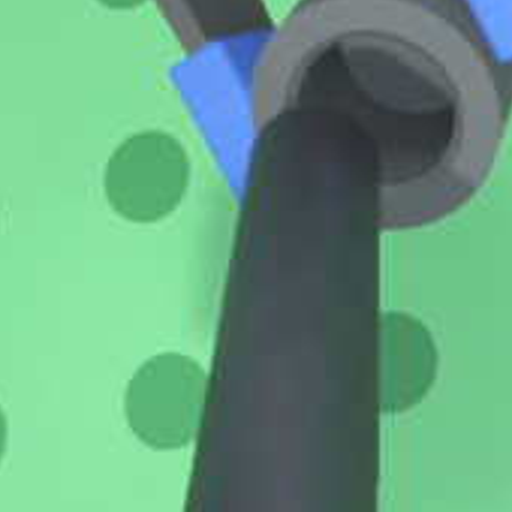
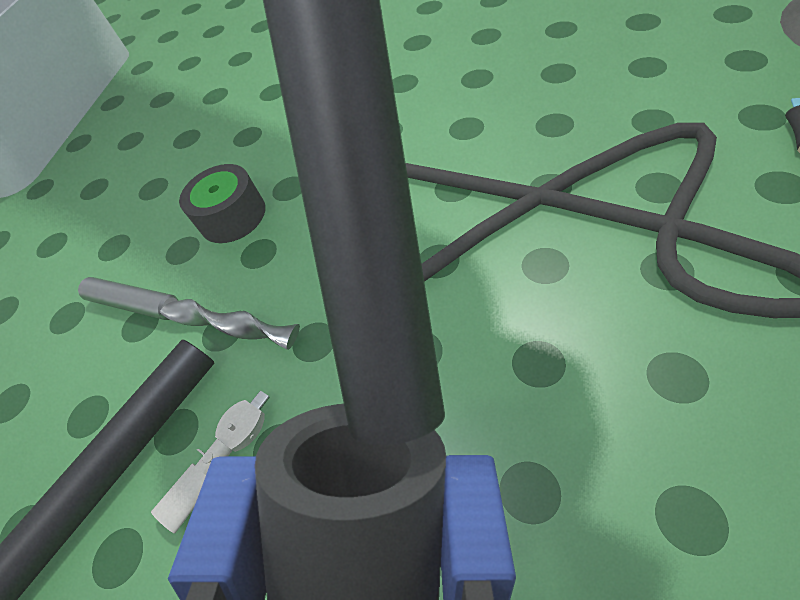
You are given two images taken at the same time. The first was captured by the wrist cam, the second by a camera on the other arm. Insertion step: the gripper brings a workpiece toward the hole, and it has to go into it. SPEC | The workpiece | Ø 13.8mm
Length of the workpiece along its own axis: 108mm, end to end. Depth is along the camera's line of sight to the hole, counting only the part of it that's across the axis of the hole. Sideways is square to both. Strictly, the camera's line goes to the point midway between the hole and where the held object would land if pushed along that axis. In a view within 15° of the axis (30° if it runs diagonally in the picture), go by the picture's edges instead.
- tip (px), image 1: x=314, y=165
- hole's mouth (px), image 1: x=373, y=117
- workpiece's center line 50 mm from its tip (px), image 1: x=286, y=460
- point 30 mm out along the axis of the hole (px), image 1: x=299, y=256
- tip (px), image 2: x=397, y=420
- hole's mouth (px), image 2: x=352, y=450
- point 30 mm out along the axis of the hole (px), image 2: x=348, y=246
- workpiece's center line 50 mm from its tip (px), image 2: x=329, y=42
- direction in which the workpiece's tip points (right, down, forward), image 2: [0.16, 0.97, 0.19]
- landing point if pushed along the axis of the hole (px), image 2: x=396, y=450
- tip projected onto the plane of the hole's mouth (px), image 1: x=326, y=145
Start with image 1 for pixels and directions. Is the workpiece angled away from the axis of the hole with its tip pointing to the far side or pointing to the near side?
far side
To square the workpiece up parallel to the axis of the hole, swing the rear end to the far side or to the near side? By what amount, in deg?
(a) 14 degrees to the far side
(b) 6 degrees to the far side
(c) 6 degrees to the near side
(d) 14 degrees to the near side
b
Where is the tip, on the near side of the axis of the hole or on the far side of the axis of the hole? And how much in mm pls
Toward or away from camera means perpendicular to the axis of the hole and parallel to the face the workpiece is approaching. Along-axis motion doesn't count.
far side, 5.7 mm
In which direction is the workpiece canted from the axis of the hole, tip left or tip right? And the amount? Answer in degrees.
left, 11 degrees
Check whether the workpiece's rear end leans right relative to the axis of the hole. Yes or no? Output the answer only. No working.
yes
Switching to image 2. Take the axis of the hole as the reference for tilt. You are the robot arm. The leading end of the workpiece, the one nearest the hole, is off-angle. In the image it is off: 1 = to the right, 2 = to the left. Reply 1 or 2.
1
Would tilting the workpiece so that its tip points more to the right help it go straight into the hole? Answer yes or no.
no
